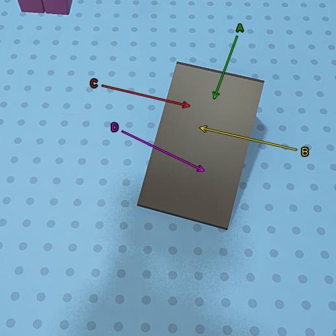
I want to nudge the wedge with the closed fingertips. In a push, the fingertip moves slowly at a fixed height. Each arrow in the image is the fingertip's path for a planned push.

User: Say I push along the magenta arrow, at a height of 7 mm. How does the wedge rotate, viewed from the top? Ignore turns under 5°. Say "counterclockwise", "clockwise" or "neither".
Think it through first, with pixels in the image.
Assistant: The push goes from (122, 131) to (203, 170).
In the image, it goes mostly right.
The center of mass is at (204, 131).
The push's line passes below the center of mass.
Pushing right, below the center of mass, turns it counterclockwise.
Answer: counterclockwise
